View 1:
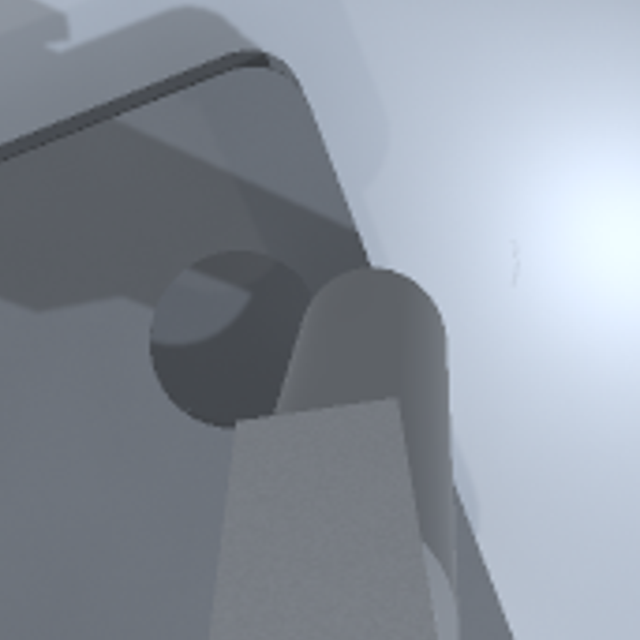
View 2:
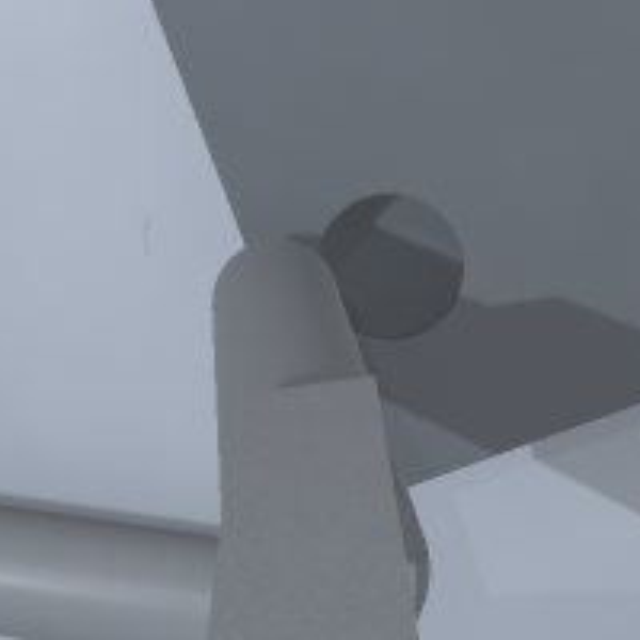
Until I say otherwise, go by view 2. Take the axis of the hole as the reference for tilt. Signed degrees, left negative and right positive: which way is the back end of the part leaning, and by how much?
+9°
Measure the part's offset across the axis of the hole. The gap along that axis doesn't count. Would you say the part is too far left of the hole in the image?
Yes
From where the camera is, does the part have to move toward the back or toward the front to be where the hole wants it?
front
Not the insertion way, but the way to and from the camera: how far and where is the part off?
4 mm too far from the camera
